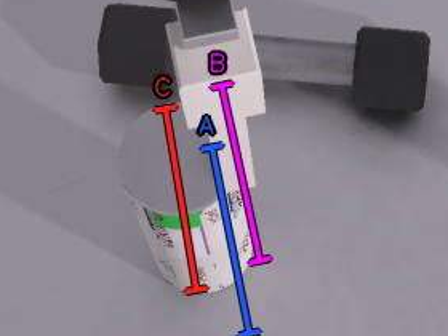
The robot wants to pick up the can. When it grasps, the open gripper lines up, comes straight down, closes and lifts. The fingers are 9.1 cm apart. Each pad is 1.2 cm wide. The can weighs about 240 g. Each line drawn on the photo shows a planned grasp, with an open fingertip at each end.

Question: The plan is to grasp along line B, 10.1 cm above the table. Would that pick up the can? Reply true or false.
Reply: false
